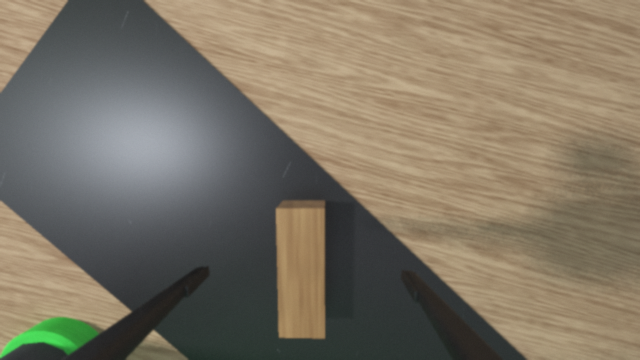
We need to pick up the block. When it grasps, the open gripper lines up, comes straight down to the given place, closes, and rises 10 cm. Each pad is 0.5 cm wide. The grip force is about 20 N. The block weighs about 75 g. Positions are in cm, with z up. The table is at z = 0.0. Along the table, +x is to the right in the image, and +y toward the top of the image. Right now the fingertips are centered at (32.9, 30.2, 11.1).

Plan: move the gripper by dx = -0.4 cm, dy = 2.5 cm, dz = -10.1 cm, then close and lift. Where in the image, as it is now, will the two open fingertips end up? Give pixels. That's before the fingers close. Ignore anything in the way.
(258, 186) and (362, 187)

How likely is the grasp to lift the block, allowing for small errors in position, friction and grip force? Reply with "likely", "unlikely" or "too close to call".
unlikely

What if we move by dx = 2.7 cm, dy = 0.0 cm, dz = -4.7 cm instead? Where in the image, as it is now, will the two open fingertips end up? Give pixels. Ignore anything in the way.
(285, 236) and (422, 239)

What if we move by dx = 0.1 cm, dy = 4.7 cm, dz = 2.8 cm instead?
(166, 172) and (434, 174)

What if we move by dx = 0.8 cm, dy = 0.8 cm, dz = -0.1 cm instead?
(226, 253) and (418, 257)

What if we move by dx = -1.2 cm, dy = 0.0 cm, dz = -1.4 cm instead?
(199, 257) and (368, 260)
